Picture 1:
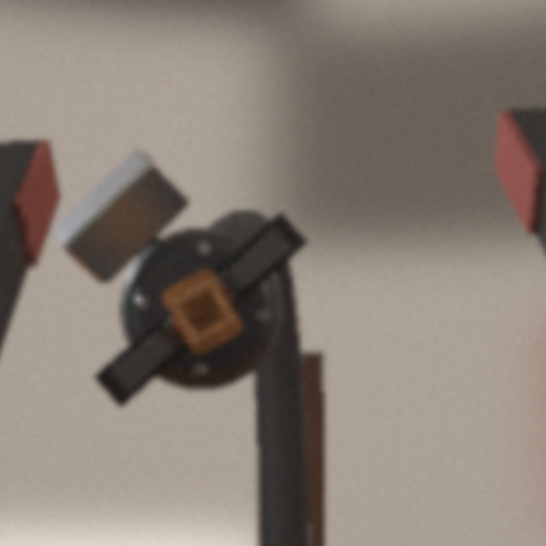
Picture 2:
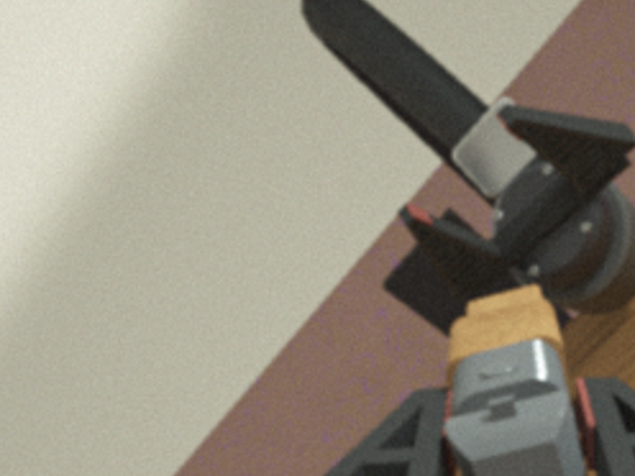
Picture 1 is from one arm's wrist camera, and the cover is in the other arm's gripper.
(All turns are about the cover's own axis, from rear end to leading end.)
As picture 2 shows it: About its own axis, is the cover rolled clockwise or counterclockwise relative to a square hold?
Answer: Counterclockwise
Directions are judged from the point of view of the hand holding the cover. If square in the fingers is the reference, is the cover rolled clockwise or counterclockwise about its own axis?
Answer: Counterclockwise
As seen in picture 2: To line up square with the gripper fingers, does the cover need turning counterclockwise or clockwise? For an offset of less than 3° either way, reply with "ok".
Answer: Clockwise
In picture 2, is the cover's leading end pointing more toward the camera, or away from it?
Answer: Away
